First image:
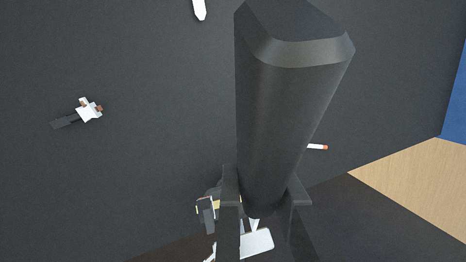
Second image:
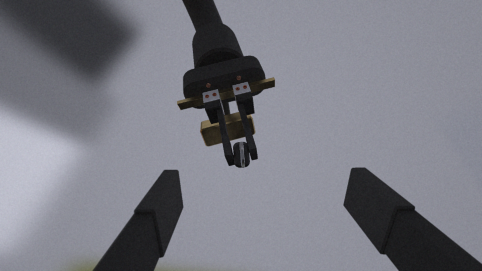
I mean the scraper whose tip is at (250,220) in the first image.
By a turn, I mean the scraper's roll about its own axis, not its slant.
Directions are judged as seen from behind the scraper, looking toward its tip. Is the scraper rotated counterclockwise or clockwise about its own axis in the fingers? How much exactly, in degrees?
9.5 degrees counterclockwise

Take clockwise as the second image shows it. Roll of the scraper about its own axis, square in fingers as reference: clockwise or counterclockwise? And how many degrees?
9.5 degrees clockwise

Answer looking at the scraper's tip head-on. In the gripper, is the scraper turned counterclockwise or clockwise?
Clockwise

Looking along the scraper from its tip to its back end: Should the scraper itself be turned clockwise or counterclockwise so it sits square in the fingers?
Counterclockwise
